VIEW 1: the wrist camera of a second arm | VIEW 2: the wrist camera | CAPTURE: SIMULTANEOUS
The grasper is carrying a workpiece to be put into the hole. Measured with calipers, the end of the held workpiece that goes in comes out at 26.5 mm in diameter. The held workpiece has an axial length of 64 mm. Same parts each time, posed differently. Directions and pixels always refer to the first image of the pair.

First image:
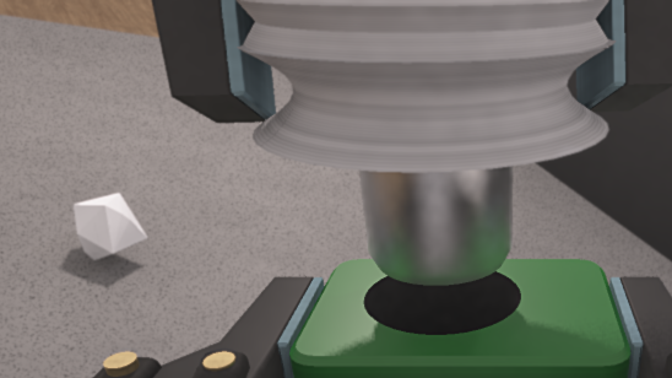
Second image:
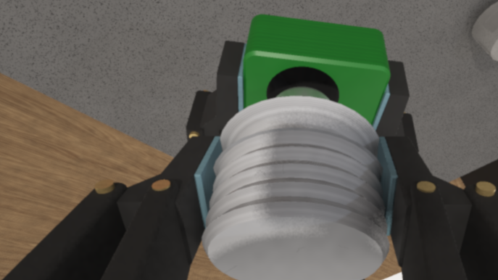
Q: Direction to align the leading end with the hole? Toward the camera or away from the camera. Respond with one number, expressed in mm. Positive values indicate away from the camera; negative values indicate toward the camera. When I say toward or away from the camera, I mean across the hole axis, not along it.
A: 0.0

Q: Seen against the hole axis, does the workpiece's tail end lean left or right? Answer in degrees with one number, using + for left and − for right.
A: 0.0

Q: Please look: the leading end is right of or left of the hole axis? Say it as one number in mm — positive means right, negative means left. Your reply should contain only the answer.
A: 0.0

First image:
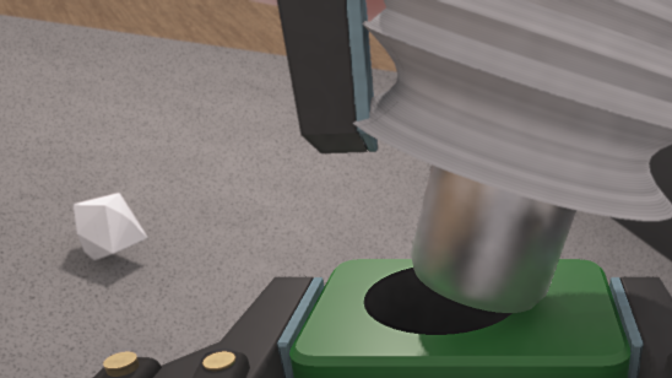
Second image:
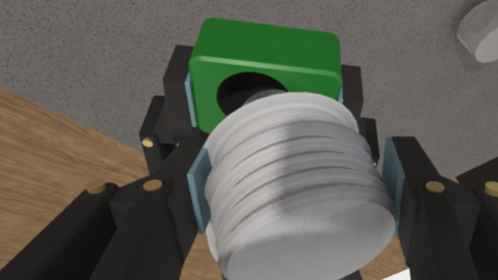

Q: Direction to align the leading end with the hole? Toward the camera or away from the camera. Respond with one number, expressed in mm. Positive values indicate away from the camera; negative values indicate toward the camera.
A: 2.3

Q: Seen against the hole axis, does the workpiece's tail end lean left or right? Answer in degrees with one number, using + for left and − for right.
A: -16.8

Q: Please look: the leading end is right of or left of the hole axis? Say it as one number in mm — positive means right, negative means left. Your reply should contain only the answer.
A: 6.4

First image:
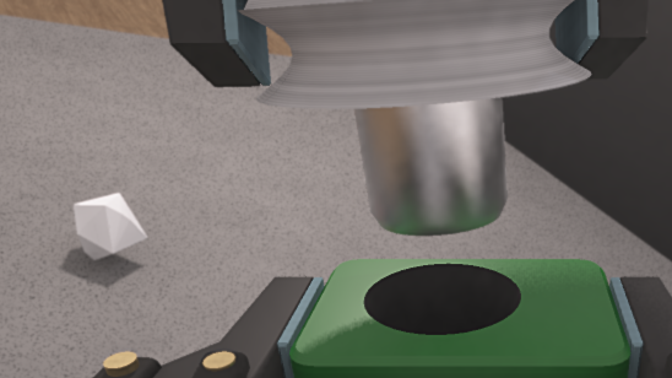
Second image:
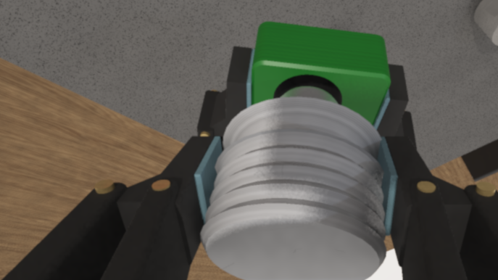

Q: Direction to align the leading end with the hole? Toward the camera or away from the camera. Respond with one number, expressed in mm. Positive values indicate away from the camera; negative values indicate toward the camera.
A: -8.7

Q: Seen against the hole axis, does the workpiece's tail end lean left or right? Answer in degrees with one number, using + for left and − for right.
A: 3.1

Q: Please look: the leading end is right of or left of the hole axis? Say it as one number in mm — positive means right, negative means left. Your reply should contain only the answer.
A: 0.3
